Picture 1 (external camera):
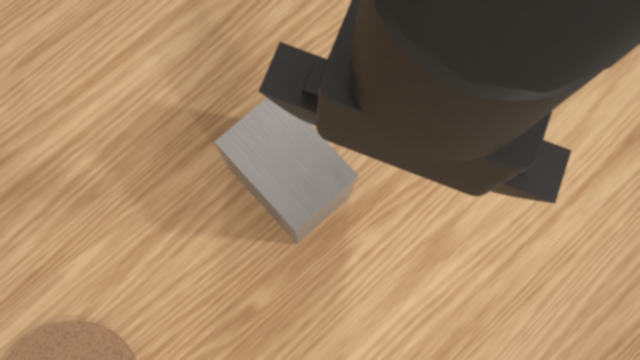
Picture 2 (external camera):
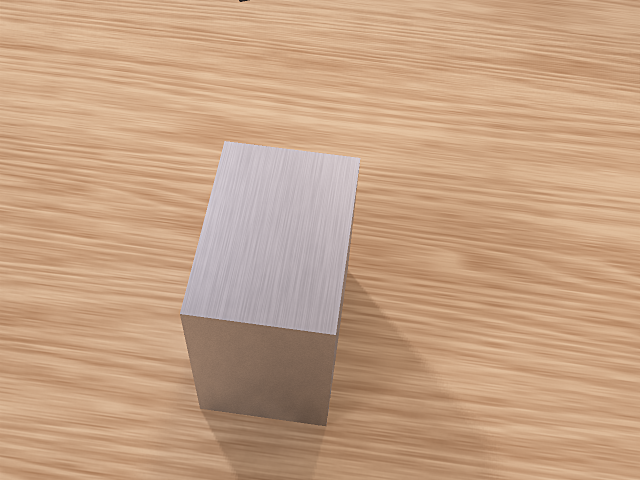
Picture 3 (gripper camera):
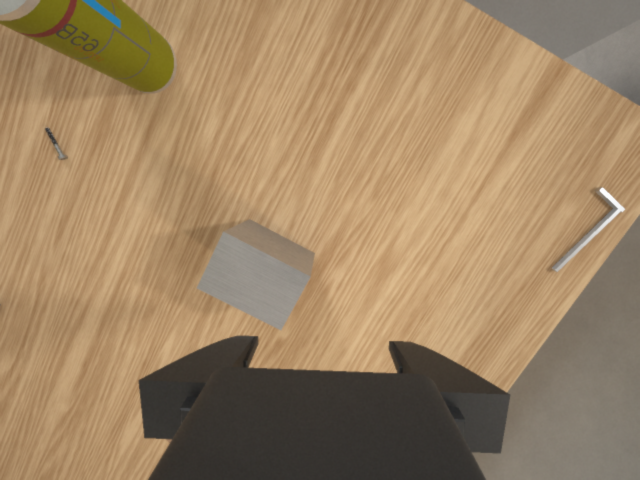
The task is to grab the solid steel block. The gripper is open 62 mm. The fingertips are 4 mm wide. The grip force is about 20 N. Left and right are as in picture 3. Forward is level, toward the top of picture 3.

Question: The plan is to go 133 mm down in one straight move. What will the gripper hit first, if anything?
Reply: The solid steel block
